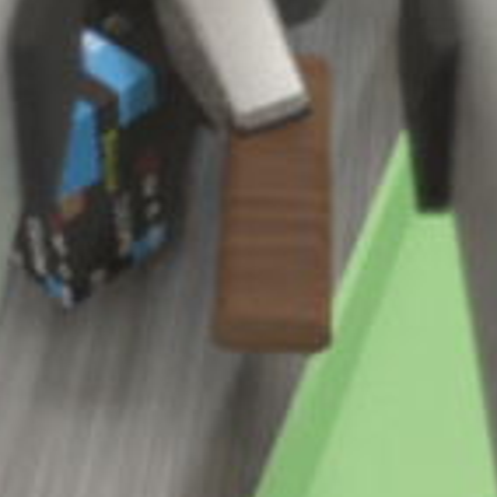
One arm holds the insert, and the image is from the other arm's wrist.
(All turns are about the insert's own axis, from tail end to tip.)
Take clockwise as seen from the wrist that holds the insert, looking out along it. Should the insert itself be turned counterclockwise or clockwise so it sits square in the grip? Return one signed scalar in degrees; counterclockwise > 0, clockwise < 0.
-16
